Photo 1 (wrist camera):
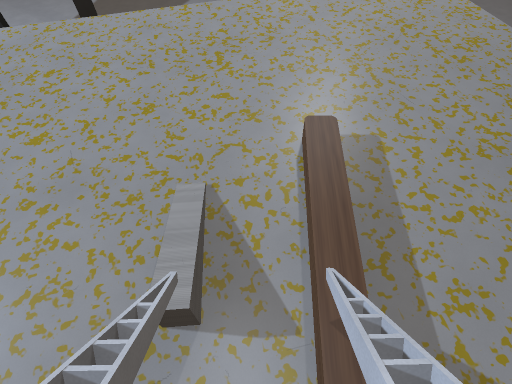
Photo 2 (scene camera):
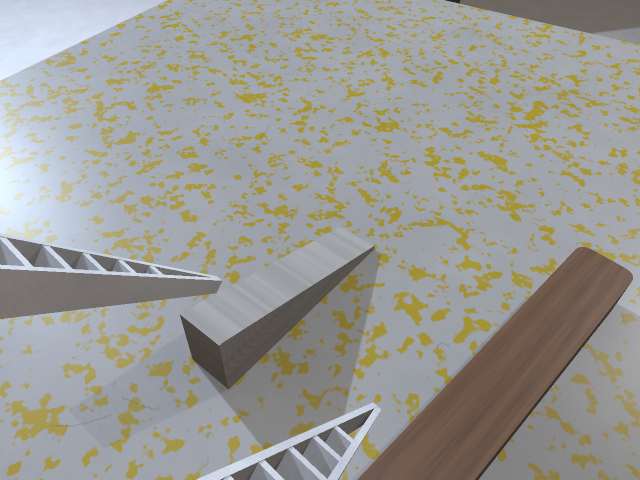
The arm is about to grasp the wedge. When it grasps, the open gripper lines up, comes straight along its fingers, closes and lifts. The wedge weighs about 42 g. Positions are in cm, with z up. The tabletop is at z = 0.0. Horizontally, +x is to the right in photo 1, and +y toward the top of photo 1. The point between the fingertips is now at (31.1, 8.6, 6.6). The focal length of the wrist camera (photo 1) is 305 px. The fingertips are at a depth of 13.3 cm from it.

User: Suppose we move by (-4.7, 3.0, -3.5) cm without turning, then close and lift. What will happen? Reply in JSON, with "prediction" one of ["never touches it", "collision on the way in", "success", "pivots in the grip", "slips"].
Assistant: {"prediction": "never touches it"}

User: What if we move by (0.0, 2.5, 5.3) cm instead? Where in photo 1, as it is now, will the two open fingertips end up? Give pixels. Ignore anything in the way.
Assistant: (152, 150) and (340, 145)

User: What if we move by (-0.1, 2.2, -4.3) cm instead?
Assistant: (198, 269) and (308, 266)

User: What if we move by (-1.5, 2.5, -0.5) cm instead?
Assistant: (157, 231) and (287, 228)

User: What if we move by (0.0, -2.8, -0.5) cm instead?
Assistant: (169, 348) and (333, 345)
